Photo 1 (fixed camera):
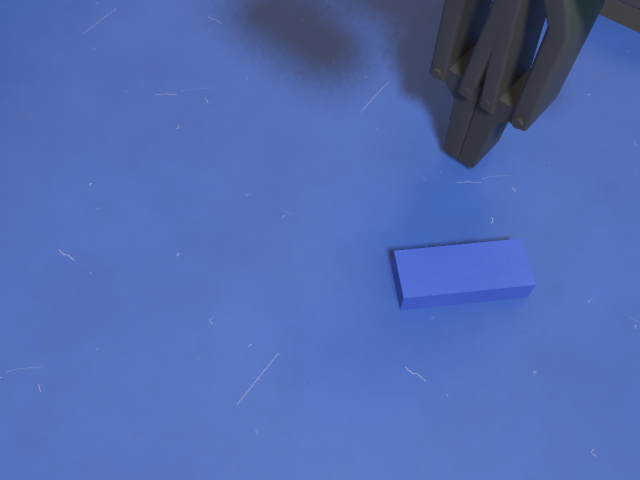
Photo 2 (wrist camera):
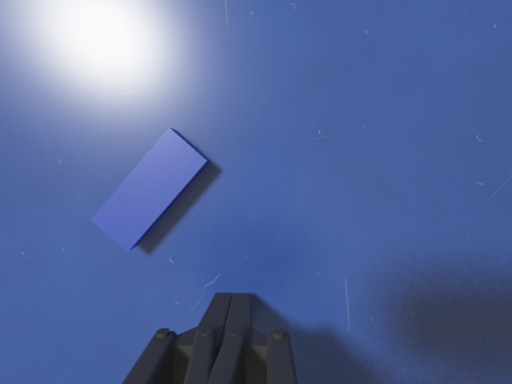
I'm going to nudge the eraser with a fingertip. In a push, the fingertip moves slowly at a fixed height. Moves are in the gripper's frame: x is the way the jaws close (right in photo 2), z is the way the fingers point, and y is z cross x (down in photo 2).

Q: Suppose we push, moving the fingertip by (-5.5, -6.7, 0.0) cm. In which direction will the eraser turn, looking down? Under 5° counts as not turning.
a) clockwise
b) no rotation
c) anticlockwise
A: a

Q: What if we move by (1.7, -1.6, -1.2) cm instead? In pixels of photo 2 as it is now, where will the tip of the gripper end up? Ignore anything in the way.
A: (267, 292)

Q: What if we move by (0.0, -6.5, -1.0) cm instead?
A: (228, 181)

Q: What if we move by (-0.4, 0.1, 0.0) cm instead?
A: (224, 318)
